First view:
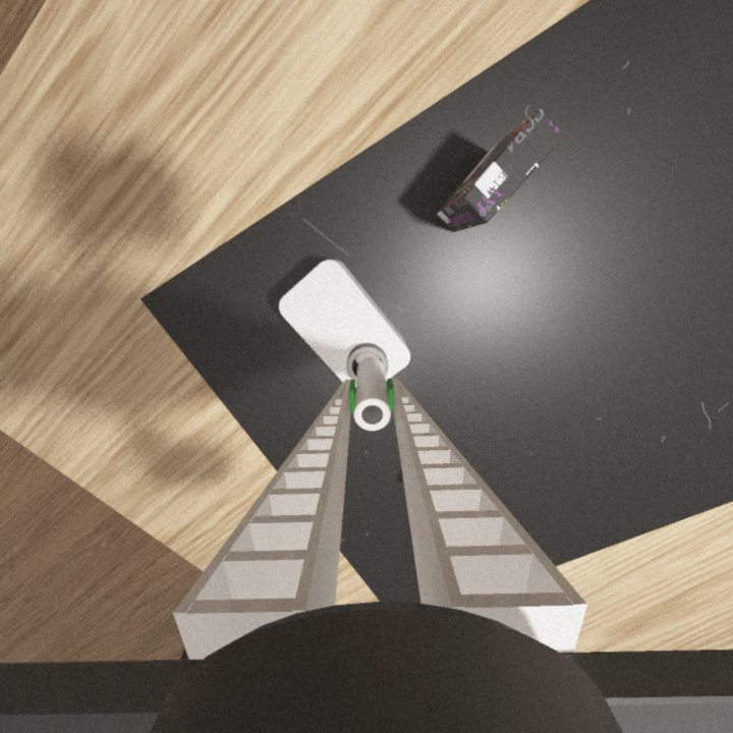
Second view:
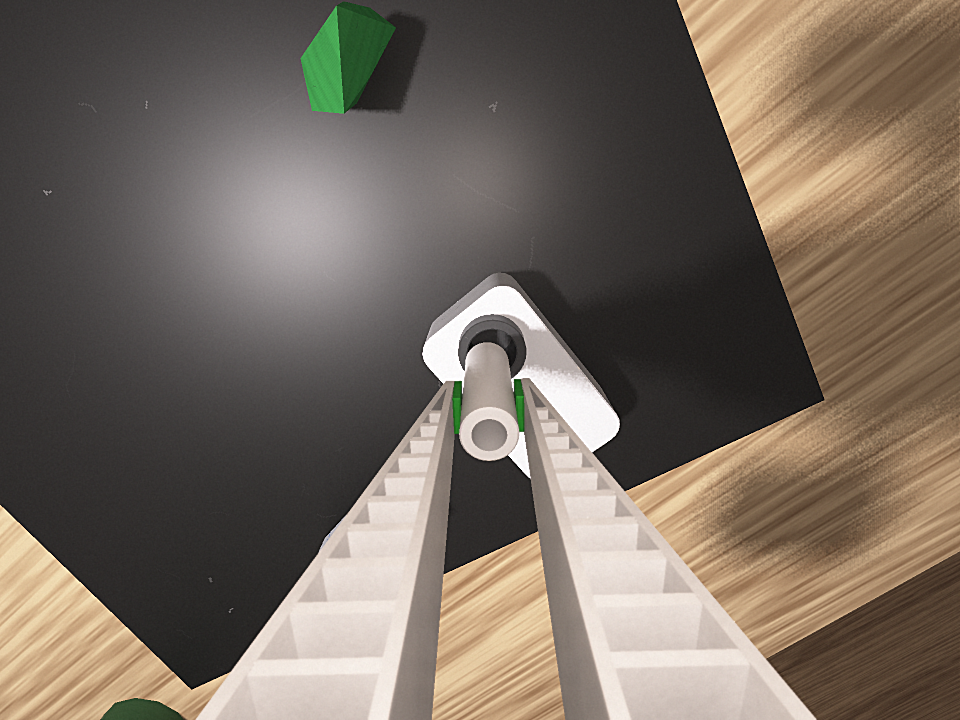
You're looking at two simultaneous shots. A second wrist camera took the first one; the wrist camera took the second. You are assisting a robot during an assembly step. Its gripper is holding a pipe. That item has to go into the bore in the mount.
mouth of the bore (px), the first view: (367, 366)
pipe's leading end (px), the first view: (370, 369)
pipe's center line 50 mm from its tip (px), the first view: (372, 407)
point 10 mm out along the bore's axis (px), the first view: (367, 372)
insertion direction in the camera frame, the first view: [0.00, -0.33, 0.94]
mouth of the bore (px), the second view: (492, 353)
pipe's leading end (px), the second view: (487, 362)
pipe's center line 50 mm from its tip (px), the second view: (488, 422)
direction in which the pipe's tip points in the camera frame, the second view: [0.00, -0.33, 0.94]
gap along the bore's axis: 8.3 mm
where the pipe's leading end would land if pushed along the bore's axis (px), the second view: (486, 355)
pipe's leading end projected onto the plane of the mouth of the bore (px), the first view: (370, 365)
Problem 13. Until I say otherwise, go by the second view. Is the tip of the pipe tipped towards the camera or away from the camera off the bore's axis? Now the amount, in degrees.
0 degrees
